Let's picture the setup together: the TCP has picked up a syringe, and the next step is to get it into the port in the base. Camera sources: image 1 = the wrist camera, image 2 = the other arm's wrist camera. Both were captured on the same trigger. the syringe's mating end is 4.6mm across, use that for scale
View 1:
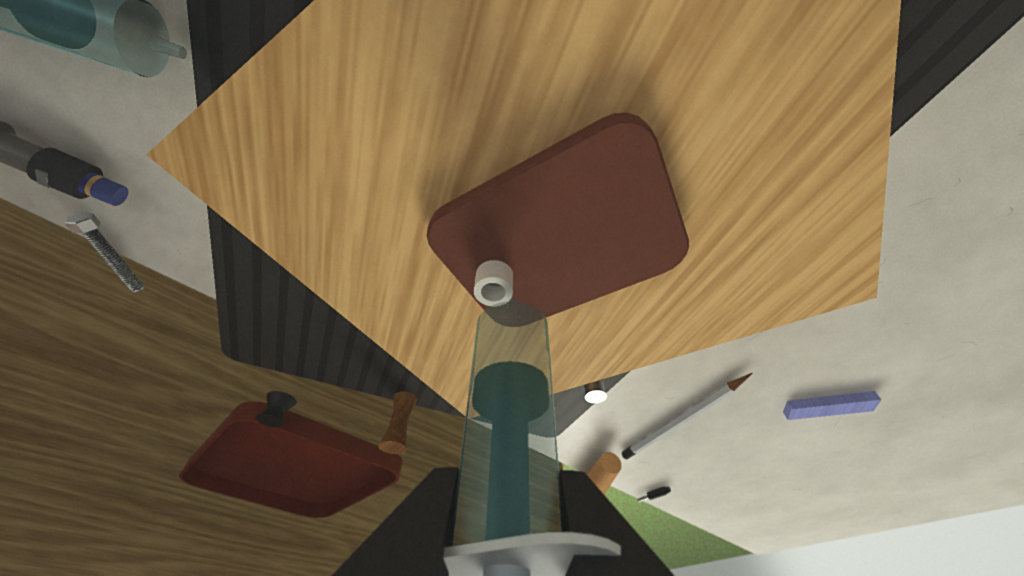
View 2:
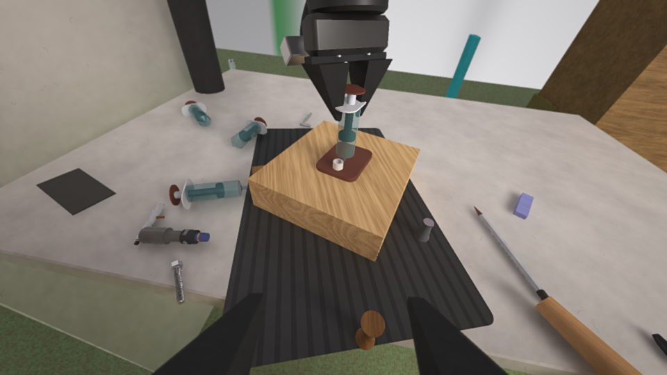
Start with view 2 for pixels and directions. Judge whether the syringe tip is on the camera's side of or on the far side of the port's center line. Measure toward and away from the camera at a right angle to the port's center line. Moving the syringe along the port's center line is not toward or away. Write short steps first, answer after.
View 2: tip at (344, 160), port at (338, 161)
View 1: tip at (512, 303), port at (493, 292)
Let g be the gap along the axis, d the offset away from view 2's camera, and s the offset to the right in view 2
s ≈ 7.2 mm
In view 2 it looks 2.1 mm out along the axis: 0.81 g + 0.58 d - 0.01 s = 2.1
In view 1 it looks 3.1 mm out along the axis: 0.67 g - 0.63 d + 0.4 s = 3.1
Solving: g = 1.7 mm, d = 1.4 mm
Final answer: far side

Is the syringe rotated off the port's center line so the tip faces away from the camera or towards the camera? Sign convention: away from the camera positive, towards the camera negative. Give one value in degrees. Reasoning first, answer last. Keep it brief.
If it were straight, the syringe would be seen about 55° from end-on
It's seen about 55° from end-on
Its rear end leans 55 - 55 = 0°
Final answer: 0

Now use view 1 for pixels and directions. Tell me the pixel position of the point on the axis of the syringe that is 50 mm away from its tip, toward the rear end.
(509, 447)

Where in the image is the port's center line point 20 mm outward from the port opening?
(489, 337)

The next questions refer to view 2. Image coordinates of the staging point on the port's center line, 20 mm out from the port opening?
(339, 148)

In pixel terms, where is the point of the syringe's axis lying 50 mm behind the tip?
(348, 124)

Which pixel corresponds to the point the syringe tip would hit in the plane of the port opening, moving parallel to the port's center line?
(344, 161)

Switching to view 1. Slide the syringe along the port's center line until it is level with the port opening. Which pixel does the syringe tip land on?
(512, 299)

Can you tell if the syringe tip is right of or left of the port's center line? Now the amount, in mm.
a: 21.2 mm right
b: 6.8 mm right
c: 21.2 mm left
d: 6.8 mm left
b
